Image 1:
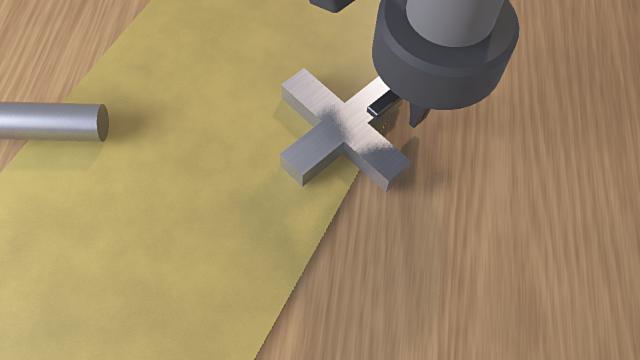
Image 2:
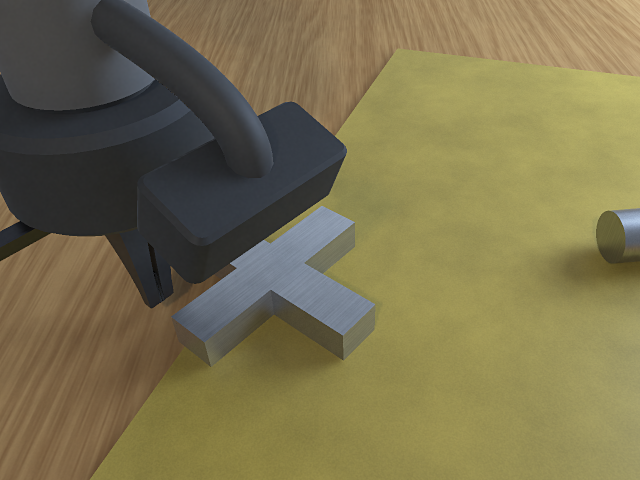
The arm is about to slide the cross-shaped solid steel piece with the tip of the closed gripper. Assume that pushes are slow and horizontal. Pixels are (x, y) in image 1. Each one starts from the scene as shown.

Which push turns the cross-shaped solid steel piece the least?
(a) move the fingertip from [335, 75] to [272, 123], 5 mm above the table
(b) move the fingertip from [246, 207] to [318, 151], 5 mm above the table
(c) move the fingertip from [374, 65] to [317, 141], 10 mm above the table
(b)
